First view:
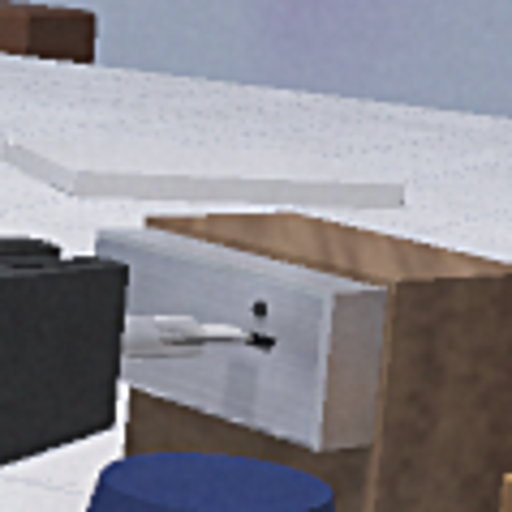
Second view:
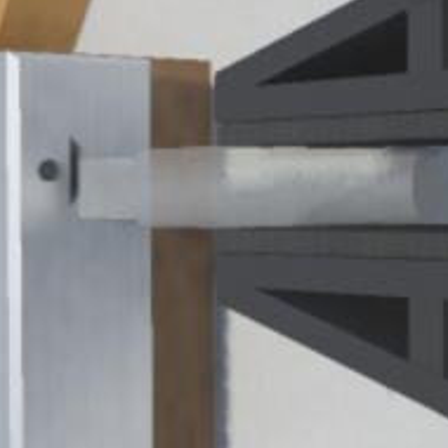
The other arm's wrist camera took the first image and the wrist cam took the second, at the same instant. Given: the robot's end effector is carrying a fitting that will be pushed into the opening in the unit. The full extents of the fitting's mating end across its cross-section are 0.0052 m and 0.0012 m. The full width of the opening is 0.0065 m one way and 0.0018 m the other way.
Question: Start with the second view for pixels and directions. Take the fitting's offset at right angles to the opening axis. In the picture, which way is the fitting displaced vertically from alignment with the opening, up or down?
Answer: Down

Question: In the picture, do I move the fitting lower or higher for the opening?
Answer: Move it higher in the picture.

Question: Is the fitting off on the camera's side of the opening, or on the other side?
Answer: the camera's side

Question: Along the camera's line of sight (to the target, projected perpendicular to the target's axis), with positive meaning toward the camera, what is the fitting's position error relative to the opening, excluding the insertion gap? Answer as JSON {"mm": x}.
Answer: {"mm": 0.6}

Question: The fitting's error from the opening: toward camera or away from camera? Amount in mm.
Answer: Toward camera, 0.6 mm.
